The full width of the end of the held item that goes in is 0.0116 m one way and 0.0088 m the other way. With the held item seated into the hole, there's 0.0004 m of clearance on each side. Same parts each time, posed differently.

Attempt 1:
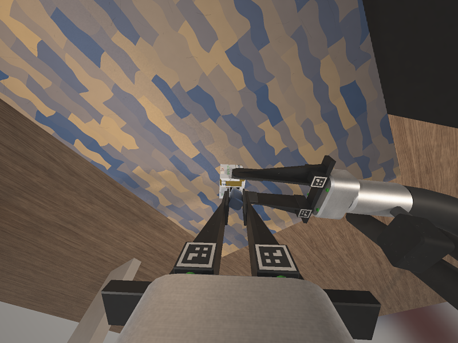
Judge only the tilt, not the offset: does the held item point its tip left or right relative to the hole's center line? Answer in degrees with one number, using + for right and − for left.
+2.6
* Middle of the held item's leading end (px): [235, 190]
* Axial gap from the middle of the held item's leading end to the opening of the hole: 2 mm

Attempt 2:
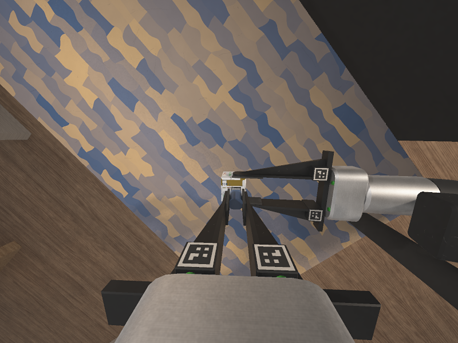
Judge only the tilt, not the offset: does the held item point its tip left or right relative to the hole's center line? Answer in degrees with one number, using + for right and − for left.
0.0
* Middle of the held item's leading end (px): [235, 190]
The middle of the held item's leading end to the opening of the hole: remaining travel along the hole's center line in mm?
Unclear from this far: probably 0 to 19 mm. A closer look would help.

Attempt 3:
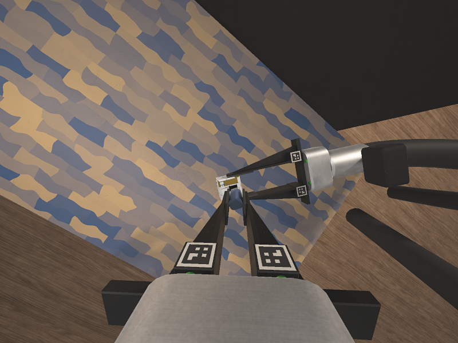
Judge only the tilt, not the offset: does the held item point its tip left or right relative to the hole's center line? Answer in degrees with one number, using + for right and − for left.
+13.0
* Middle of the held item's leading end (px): [235, 190]
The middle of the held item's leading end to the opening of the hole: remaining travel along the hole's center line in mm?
Unclear from this far: probably 20 to 44 mm. A closer look would help.

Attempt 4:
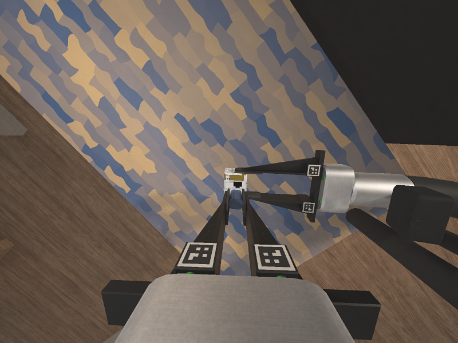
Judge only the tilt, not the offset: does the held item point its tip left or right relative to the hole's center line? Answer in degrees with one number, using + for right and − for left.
+1.1
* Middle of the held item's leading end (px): [235, 190]
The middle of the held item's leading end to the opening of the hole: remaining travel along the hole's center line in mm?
Unclear from this far: probably 18 to 42 mm. A closer look would help.
